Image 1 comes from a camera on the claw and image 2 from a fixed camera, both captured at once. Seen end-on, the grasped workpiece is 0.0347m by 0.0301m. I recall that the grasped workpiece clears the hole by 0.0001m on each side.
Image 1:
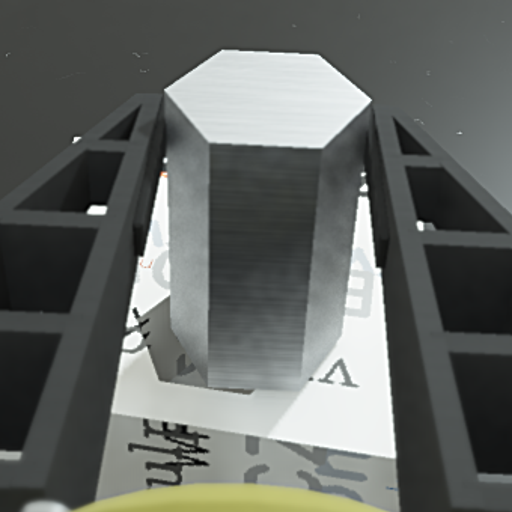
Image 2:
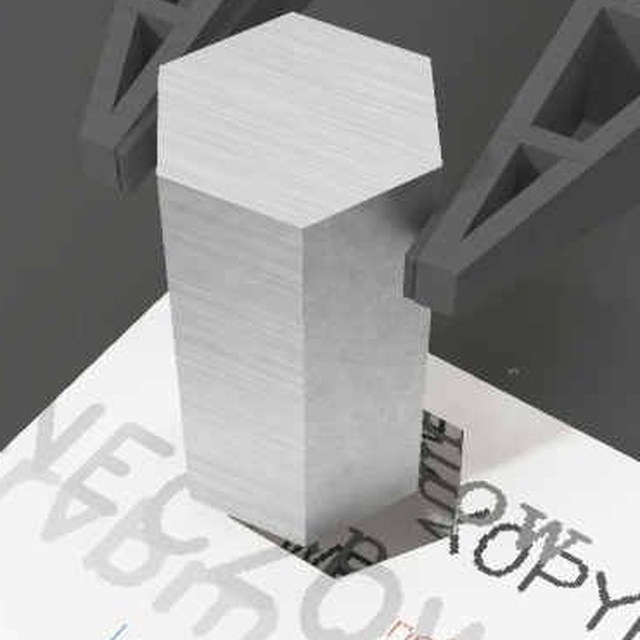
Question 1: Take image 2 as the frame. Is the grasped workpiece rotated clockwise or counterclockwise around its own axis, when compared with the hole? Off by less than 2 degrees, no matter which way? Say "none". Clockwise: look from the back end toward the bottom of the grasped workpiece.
Counterclockwise
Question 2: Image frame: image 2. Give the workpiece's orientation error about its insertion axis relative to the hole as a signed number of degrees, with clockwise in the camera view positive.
-7.8°
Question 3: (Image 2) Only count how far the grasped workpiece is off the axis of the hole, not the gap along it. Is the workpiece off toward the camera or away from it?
away
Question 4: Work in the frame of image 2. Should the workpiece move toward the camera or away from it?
toward
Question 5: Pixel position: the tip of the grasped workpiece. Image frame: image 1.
(256, 331)
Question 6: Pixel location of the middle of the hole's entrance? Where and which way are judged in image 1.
(220, 331)
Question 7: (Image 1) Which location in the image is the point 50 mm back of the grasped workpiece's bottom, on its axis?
(266, 123)
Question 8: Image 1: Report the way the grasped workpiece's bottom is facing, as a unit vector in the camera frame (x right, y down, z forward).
[-0.04, 0.82, 0.58]
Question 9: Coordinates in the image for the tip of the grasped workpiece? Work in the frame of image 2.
(301, 443)
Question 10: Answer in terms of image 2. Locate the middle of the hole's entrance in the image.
(347, 472)
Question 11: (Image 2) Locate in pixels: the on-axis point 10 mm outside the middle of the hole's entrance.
(348, 424)
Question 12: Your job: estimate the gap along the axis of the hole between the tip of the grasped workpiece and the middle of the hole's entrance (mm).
1.2 mm
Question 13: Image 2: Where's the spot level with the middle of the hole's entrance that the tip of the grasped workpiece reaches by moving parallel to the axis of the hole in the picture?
(301, 449)
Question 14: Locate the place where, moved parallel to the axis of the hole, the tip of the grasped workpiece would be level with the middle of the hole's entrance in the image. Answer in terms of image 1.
(256, 335)
